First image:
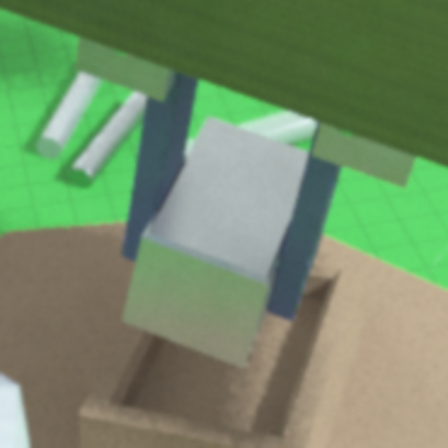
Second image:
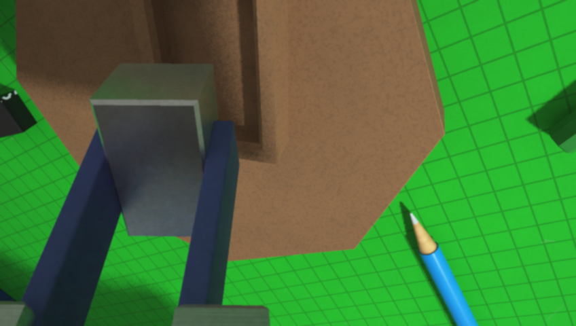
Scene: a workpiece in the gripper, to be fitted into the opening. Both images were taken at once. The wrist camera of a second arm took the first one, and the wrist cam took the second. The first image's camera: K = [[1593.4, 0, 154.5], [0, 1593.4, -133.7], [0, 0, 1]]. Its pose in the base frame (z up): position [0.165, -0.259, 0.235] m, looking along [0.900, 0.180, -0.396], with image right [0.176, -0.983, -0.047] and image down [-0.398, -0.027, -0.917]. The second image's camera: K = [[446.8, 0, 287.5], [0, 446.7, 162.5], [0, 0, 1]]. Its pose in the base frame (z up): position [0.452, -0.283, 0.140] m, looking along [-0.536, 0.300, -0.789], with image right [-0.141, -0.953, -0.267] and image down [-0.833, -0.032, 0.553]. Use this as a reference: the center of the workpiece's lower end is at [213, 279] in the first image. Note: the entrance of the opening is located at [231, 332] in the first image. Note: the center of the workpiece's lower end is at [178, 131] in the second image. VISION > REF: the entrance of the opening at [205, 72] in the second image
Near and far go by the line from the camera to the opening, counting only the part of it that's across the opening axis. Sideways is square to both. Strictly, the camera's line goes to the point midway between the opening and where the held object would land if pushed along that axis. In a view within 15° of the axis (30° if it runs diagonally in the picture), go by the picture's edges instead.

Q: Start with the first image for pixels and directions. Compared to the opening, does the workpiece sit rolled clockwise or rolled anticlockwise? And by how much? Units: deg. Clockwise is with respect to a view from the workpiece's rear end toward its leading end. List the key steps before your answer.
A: Across its leading end, its midline runs from [160, 259] to [266, 300]
Matched to the opening, that would run from [160, 259] to [266, 299]
So it's rolled about 0°
Answer: 0°
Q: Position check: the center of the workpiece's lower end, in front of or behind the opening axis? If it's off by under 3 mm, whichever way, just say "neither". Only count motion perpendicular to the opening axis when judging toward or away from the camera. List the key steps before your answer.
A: The first image: leading end at [213, 279], opening at [231, 332]
The second image: leading end at [178, 131], opening at [205, 72]
Let g be the gap along the axis, d the offset away from the first image's camera, and s the offset to the right in the first image
s ≈ -3.0 mm
In the first image it looks 9.4 mm out along the axis: 0.77 g + 0.64 d = 9.4
In the second image it looks 6.0 mm across the axis (down is positive): -0.9 d + 0.44 s = 6.0
Solving: g = 19.0 mm, d = -8.1 mm
Answer: in front
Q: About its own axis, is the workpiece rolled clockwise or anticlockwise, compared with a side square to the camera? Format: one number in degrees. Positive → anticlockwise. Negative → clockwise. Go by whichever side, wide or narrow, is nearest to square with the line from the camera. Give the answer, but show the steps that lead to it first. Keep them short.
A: Across its leading end, its midline runs from [160, 259] to [266, 300]
Square to the camera, that would run from [158, 263] to [268, 295]
So it's rolled about 6° clockwise
Answer: -6
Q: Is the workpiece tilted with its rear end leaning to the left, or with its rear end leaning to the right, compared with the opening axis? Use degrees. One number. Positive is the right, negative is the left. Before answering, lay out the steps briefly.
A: Leading end at [213, 279]
20 mm back along its center line: [236, 194]
If it were straight, that would be at [209, 187]
The difference has a component of 26.5 px to the right
At about 5.64 px/mm, that's 26.5 / 5.64 = 4.7 mm
Its rear end leans asin(4.7 / 20) = 14° that way, so its leading end points to the left
Answer: 14
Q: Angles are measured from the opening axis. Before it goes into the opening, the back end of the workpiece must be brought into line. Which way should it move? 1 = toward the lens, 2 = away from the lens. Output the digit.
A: 2
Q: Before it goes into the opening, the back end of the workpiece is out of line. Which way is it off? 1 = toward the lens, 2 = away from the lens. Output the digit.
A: 1
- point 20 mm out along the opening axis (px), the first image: [228, 246]
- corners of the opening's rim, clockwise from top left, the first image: [192, 249], [332, 272], [276, 429], [119, 398]
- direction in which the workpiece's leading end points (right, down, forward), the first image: [-0.19, 0.87, 0.46]
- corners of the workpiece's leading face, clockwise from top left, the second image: [125, 65], [210, 65], [223, 186], [152, 185]
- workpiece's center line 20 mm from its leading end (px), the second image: [159, 175]
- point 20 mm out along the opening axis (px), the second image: [173, 103]
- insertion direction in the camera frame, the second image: [0.27, -0.55, 0.79]
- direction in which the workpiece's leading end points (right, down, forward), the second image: [0.02, -0.57, 0.82]
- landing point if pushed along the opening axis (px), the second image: [207, 99]
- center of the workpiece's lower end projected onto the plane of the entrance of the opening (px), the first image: [216, 362]
